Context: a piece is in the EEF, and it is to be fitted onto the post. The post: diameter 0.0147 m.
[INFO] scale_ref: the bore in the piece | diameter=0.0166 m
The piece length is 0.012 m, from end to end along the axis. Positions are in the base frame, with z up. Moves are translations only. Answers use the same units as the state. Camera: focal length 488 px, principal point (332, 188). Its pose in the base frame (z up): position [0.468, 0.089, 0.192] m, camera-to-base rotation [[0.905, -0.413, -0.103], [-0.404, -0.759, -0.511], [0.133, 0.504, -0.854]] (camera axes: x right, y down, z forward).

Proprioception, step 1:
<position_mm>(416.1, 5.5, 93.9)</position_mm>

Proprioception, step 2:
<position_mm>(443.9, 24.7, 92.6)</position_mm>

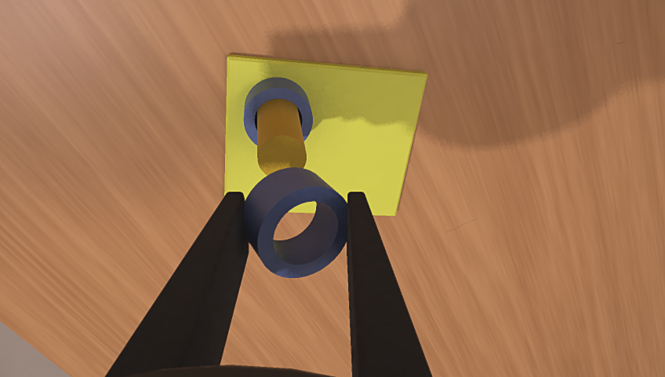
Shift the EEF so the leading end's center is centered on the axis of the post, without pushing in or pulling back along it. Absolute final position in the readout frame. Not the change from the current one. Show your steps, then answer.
Now at (443.9, 24.7, 92.6)
Move by (0.6, 0.9, 0.0)
x: 443.9 + 0.6 = 444.5
y: 24.7 + 0.9 = 25.6
z: 92.6 + 0.0 = 92.6
Answer: (444.5, 25.6, 92.6)
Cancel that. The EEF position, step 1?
(416.1, 5.5, 93.9)
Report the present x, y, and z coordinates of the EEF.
(443.9, 24.7, 92.6)
